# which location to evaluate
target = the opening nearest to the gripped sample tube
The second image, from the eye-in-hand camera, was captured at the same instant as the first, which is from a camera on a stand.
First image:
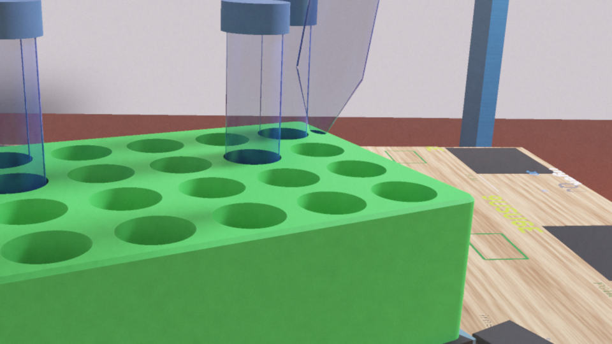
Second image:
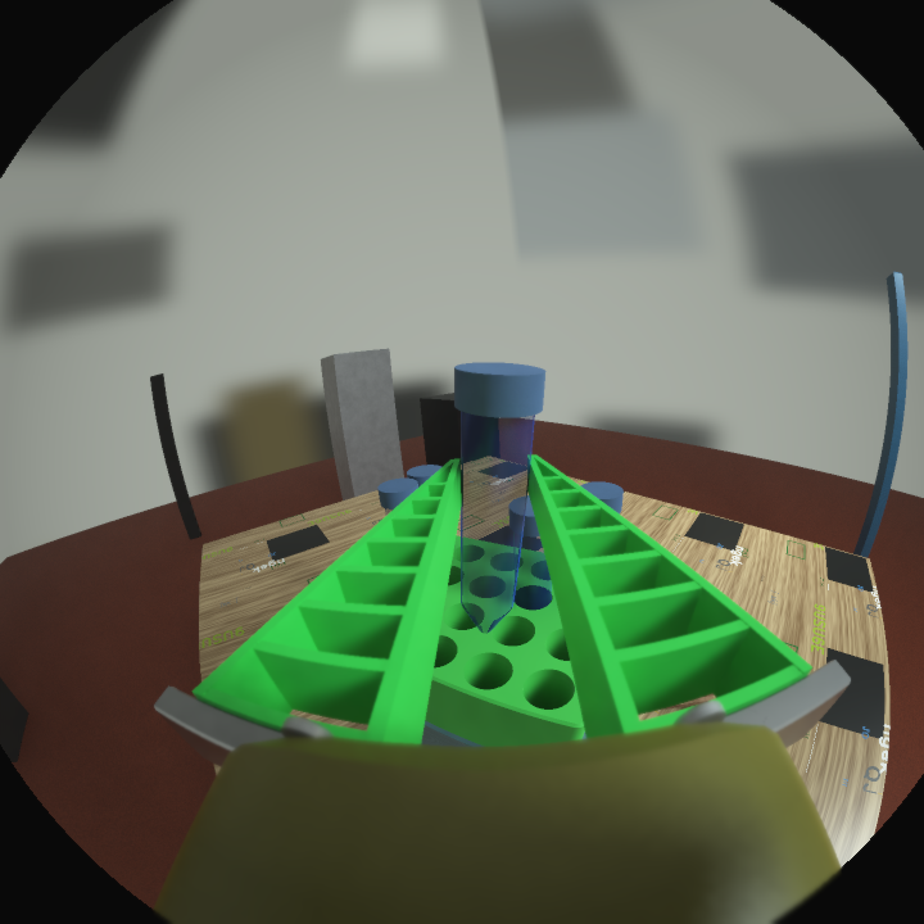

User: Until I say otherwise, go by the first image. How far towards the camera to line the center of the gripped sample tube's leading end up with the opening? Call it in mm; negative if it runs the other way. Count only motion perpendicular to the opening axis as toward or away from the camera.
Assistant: +3.9

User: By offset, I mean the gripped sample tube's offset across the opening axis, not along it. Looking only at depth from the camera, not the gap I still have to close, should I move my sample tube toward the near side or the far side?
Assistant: Toward the near side.

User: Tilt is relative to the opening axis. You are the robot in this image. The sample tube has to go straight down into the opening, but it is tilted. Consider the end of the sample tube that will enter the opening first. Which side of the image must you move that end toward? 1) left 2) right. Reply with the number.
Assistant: 2

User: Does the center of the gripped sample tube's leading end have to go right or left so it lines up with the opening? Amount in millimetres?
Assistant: Right, 7.2 mm

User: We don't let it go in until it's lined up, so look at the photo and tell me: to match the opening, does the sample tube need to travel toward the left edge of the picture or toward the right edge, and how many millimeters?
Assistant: Toward the right edge, 7.2 mm
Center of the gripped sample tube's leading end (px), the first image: (318, 132)
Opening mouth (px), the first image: (331, 202)
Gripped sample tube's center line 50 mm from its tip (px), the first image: (341, 11)
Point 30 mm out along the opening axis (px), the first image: (335, 133)
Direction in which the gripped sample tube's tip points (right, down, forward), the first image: [-0.19, 0.95, 0.27]
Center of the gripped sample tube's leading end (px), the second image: (485, 628)
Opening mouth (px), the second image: (488, 670)
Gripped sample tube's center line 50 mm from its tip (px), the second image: (489, 564)
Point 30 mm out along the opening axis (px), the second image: (485, 638)
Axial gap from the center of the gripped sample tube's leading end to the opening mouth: 29.4 mm
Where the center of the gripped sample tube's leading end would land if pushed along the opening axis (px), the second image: (487, 660)
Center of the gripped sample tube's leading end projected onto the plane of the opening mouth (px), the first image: (314, 198)
